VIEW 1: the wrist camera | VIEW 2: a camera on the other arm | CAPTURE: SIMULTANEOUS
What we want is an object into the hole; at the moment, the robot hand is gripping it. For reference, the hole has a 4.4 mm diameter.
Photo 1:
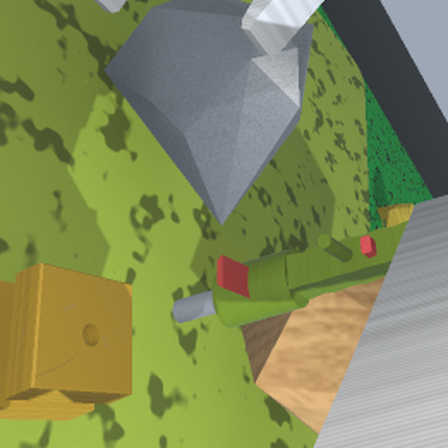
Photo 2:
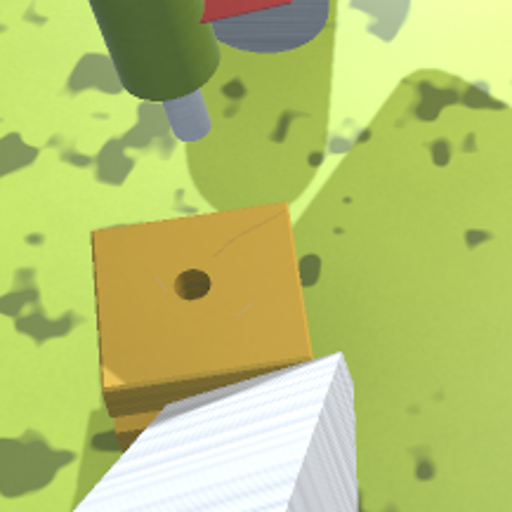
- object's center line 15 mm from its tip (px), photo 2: [156, 26]
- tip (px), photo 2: [192, 128]
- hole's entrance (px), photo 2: [192, 284]
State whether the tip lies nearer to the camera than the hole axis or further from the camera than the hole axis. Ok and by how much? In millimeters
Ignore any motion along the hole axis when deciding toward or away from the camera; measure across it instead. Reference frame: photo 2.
further, 4 mm
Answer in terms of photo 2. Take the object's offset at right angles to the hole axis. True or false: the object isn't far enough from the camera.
False
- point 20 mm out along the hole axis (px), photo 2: [169, 181]
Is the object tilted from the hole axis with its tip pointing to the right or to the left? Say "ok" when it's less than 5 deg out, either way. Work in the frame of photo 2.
right
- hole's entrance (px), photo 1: [91, 335]
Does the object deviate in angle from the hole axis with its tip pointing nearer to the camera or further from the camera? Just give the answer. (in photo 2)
nearer
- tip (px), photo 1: [179, 311]
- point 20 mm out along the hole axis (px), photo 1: [175, 298]
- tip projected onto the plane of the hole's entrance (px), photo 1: [77, 355]
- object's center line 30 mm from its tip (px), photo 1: [329, 268]
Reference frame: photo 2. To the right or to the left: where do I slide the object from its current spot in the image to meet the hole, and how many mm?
To the left, 4 mm
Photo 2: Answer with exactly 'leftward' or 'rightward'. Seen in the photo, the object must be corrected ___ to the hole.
leftward
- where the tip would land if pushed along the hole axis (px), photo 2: [216, 252]
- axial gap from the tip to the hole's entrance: 23 mm
